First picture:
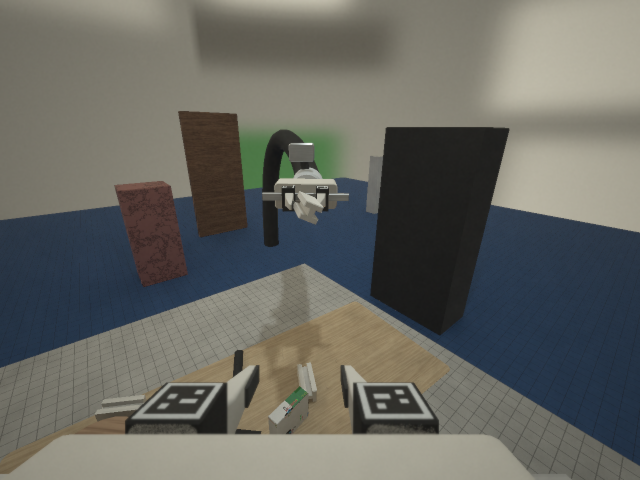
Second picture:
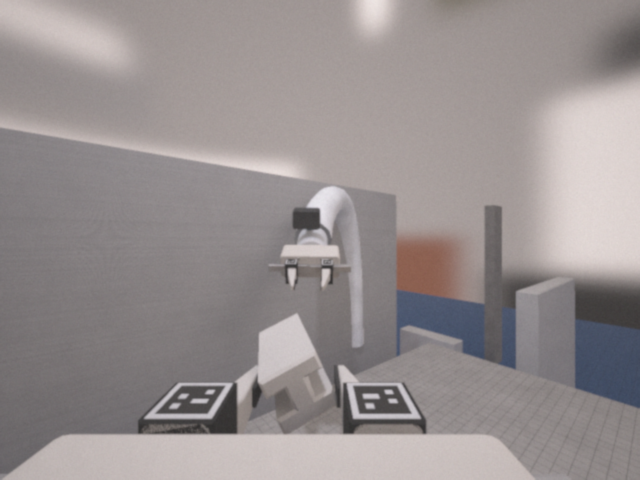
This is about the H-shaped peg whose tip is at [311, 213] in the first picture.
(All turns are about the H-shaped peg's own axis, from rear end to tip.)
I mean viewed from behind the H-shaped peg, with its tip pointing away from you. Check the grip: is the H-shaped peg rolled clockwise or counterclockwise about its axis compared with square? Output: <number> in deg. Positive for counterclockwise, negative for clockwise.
25
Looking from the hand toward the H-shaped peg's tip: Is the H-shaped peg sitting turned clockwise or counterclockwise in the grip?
counterclockwise
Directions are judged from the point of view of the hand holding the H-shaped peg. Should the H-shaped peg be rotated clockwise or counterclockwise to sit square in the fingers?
clockwise
